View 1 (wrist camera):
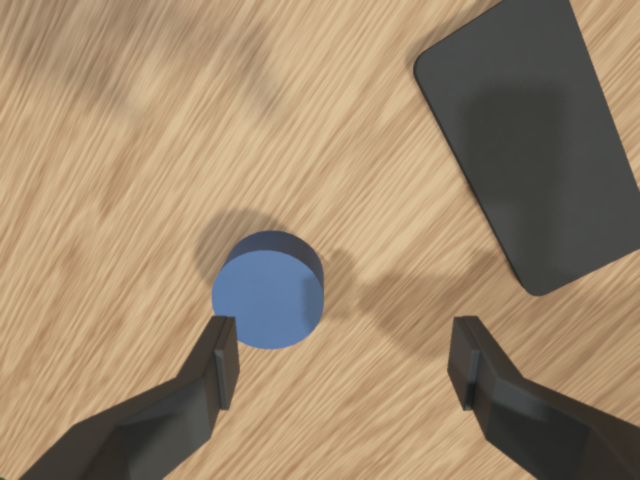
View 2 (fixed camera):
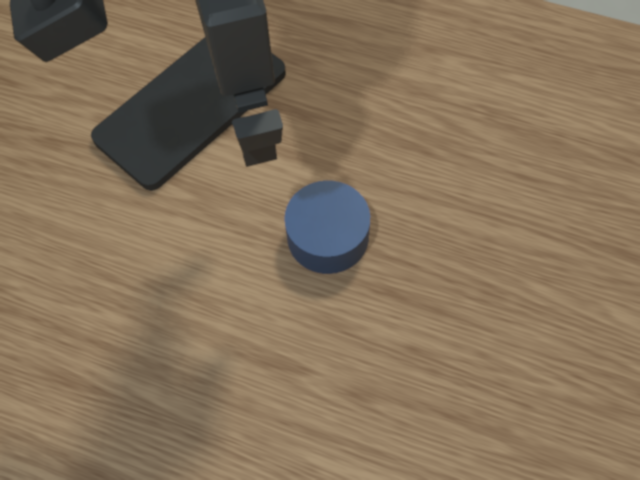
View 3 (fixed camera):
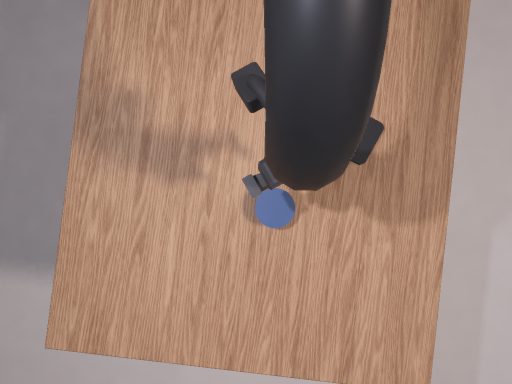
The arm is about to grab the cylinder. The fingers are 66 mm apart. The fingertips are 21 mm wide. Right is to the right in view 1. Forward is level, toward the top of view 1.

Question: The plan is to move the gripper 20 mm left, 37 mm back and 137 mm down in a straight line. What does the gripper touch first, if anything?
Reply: The cylinder
